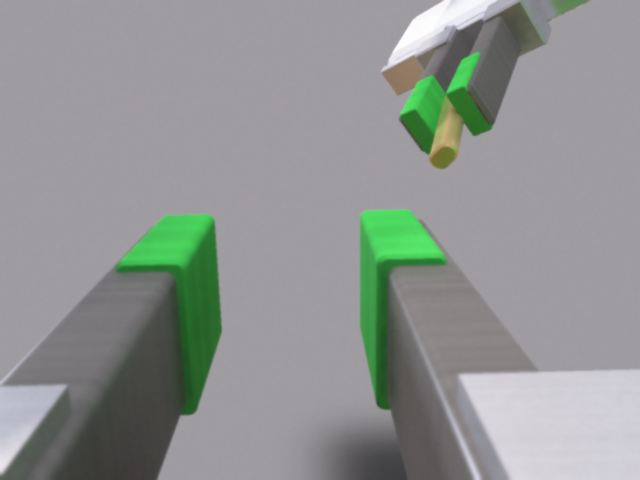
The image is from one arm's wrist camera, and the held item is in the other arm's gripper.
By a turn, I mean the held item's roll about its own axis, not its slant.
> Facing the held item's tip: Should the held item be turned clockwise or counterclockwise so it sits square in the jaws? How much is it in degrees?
clockwise, 21°
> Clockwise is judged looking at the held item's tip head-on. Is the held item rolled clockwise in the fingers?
no
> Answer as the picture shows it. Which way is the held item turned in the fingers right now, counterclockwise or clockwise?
counterclockwise
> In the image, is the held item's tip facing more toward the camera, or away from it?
toward
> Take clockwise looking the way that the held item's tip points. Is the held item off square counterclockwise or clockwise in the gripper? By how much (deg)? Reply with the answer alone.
clockwise, 21°
